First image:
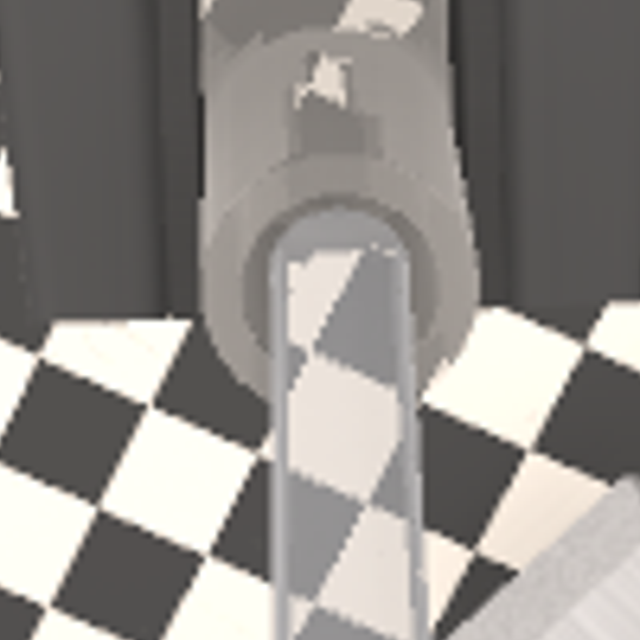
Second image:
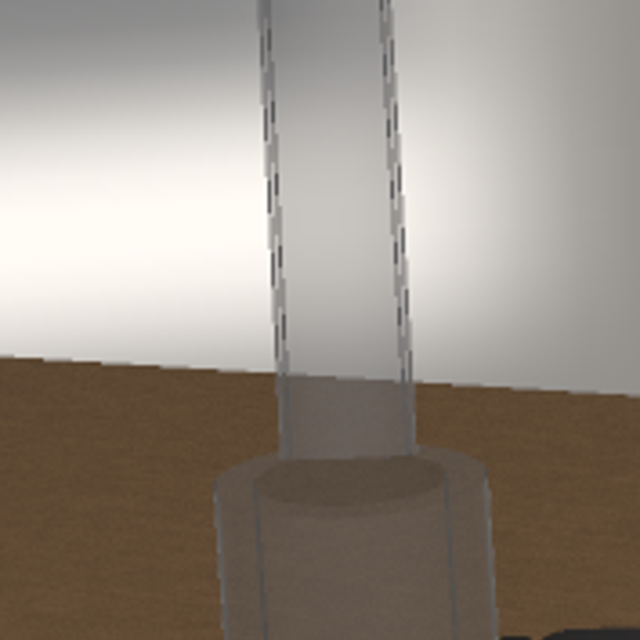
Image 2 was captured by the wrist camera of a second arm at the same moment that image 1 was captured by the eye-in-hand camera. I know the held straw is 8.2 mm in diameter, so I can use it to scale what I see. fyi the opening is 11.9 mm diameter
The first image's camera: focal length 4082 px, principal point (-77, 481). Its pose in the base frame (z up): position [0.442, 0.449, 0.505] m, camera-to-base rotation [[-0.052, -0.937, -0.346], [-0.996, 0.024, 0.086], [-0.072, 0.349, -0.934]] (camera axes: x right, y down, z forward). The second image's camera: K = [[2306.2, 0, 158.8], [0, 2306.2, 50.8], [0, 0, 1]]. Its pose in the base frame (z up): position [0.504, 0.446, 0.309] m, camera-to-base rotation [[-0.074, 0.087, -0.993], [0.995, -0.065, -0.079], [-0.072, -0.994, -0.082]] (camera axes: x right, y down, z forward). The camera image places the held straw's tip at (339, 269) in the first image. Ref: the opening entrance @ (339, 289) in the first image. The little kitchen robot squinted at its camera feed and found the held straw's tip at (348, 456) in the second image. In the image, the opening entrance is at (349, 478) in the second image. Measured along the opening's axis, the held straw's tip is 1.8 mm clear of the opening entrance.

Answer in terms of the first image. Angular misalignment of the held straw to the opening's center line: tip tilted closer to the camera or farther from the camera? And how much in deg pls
closer, 13°

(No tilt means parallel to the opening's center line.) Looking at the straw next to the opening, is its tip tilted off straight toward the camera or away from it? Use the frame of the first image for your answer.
Its tip is tilted off toward the camera.

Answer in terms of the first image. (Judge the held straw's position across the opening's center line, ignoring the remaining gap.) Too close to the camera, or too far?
Too close.

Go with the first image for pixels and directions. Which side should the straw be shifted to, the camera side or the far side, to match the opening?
The far side, 2 mm.

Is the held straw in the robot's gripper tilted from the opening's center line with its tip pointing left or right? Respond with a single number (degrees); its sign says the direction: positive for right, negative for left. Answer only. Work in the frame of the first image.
1
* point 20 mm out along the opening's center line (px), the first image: (348, 399)
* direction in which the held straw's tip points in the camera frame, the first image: [0.07, -0.55, 0.83]
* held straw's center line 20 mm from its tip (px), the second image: (330, 125)
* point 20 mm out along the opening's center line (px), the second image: (328, 152)
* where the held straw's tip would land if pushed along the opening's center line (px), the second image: (350, 486)
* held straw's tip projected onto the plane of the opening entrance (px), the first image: (338, 259)
